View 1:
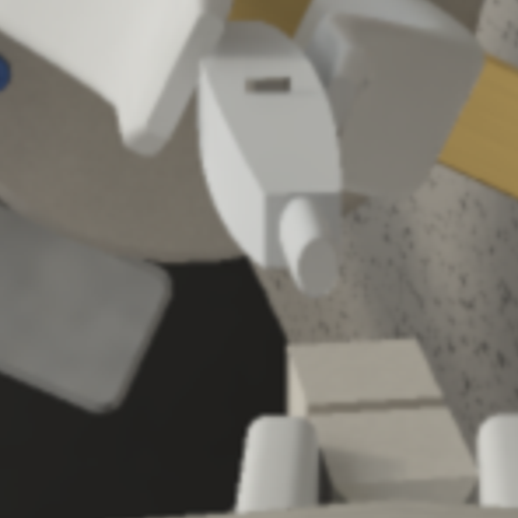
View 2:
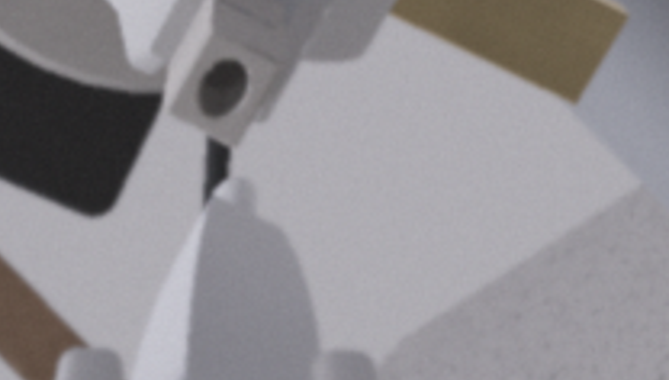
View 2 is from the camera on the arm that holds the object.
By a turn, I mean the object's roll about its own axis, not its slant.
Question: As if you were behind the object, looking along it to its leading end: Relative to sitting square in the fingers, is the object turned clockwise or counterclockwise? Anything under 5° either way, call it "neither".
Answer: clockwise
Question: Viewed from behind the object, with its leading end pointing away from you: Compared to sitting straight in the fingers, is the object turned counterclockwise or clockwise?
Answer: clockwise
